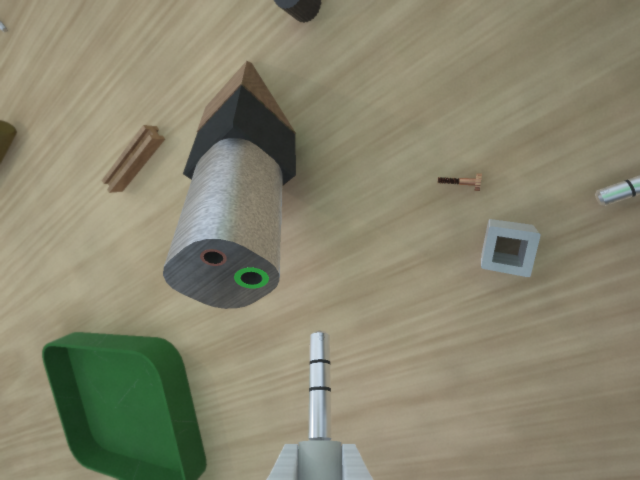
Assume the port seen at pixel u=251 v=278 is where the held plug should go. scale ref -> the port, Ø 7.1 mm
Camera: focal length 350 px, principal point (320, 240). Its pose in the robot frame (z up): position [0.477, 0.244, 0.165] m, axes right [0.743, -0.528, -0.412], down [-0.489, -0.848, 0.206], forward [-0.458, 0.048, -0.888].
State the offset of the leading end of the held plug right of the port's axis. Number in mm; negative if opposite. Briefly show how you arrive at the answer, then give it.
Tip at (319, 333), port at (251, 278)
Gap along the axis ≈ 16.8 mm
Pushed straight in, it lands at (317, 289)
Its miss has a component of 65.8 px right
Scale that way ≈ 2.96 px/mm
Offset = 65.8 / 2.96 = 22.2 mm
So: 22.2
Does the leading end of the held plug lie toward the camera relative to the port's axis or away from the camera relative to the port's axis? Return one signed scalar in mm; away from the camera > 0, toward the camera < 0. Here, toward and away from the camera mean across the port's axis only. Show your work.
Tip at (319, 333), port at (251, 278)
Gap along the axis ≈ 16.8 mm
Pushed straight in, it lands at (317, 289)
Its miss has a component of 10.9 px away from the camera
Scale that way ≈ 1.76 px/mm
Offset = 10.9 / 1.76 = 6.2 mm
So: 6.2
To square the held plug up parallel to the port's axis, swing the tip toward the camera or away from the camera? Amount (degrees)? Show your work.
If it were straight, the held plug would be seen about 62° from end-on
It's seen about 70° from end-on
Its rear end leans 70 - 62 = 8° away from the camera, so its tip points toward the camera
So: away, 8°
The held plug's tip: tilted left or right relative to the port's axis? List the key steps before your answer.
Tip at (319, 333)
30 mm back along its center line: (319, 442)
If it were straight, that would be at (326, 439)
The difference has a component of 5.0 px left
At about 3.8 px/mm, that's 5.0 / 3.8 = 1.3 mm
Its rear end leans asin(1.3 / 30) = 2° that way, so its tip points right
So: right
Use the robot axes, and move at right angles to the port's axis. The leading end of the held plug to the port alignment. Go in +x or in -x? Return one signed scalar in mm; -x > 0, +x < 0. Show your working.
Move right ≈ -22.2 mm, along [0.69, -0.53, -0.49]
Move away from the camera ≈ -6.2 mm, along [-0.73, -0.51, -0.47]
x: -22.2 × 0.69 + -6.2 × -0.73 = -10.8 mm
So: 10.8
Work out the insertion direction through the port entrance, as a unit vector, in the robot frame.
[0.00, 0.68, -0.73]
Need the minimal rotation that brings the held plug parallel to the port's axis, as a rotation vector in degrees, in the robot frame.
[-4, 6, 5]
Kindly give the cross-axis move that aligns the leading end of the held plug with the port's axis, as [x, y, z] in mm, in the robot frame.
[-10.8, 15.0, 13.8]
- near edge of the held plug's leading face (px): (320, 330)
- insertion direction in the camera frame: [-0.06, -0.73, 0.68]
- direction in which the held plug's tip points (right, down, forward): [0.00, -0.82, 0.57]
